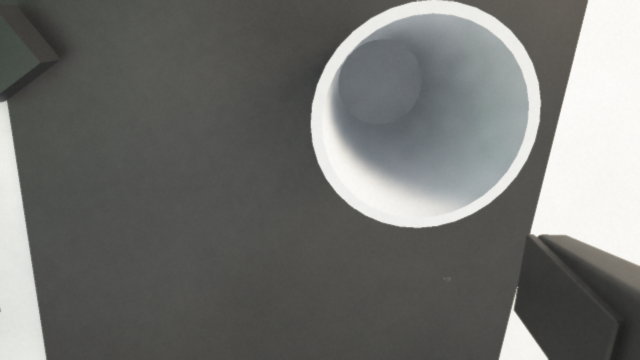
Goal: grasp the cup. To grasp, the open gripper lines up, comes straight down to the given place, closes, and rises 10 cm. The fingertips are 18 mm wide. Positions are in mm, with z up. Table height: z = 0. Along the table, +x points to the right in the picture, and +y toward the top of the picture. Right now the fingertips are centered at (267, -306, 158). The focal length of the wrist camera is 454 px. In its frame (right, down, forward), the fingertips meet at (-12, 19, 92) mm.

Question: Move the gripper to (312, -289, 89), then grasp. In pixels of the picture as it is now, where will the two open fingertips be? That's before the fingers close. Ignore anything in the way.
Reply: (256, 117) and (570, 119)

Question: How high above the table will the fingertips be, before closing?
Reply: 89 mm

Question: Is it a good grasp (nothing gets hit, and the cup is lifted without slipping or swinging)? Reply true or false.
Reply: true
